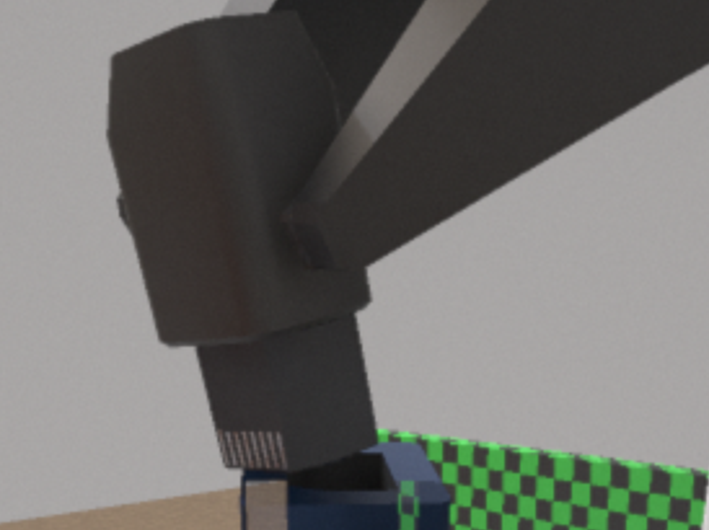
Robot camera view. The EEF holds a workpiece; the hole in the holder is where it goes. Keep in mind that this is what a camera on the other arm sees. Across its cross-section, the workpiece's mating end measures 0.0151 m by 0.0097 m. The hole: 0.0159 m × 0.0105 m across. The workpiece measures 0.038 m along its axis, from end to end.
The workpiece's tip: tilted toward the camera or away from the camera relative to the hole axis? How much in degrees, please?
toward, 0.5 degrees

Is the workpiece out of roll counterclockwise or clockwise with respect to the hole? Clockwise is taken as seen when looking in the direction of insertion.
counterclockwise

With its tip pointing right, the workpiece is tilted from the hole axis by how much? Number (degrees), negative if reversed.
11.0

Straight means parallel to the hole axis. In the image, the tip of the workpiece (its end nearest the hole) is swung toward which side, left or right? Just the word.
right

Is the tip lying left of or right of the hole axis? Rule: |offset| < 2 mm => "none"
left

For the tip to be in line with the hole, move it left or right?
right
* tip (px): (293, 456)
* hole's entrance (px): (338, 470)
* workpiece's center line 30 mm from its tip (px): (222, 131)
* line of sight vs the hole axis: 76.0 degrees
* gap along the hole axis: 1 mm
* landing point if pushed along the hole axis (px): (294, 471)
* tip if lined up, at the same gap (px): (338, 456)
